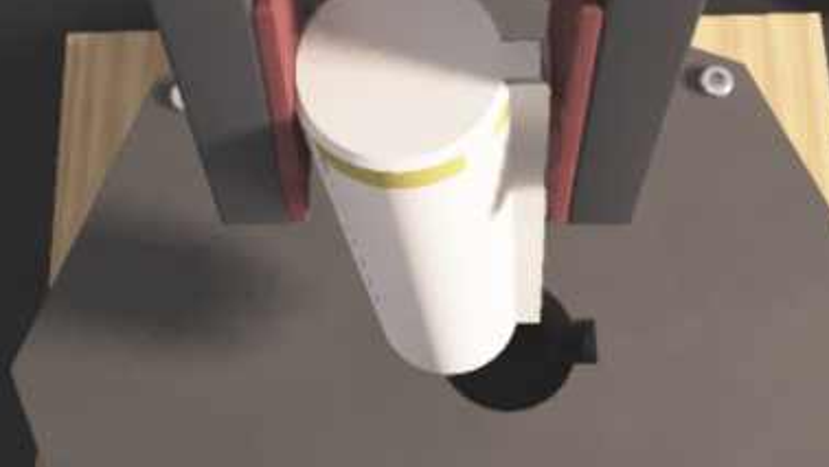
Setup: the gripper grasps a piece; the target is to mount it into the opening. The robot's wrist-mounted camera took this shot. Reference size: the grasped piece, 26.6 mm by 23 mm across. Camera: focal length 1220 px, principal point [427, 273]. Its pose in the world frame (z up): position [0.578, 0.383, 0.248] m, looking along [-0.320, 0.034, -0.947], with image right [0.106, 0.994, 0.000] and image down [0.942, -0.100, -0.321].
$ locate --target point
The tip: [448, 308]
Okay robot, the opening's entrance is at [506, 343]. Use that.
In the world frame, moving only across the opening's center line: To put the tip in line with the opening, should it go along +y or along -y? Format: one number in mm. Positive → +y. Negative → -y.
10.9
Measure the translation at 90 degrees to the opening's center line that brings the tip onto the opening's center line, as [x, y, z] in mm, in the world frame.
[1.8, 10.9, 0.0]
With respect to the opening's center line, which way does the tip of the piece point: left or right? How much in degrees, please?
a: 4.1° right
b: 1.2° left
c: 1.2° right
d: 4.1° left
a
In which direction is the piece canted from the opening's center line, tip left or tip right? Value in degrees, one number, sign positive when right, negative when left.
4.1
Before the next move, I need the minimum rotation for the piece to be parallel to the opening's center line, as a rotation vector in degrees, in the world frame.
[-4, 0, 0]
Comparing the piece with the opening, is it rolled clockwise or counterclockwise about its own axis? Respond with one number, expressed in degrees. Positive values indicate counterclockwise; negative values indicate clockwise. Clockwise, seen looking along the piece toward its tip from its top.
-1.7
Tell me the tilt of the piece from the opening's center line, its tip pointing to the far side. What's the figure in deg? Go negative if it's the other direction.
1.1
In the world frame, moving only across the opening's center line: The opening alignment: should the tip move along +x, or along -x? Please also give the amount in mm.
+x, 1.8 mm
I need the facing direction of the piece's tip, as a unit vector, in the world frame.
[0.00, 0.07, -1.00]
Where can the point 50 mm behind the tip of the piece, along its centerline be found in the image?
[426, 198]
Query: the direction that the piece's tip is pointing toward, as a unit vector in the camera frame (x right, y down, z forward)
[0.07, 0.31, 0.95]
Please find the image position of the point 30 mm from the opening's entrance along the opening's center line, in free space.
[518, 293]
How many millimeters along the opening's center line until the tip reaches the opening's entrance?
19.9 mm
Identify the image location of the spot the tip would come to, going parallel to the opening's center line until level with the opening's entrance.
[446, 340]
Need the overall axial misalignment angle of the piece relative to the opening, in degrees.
4.3°
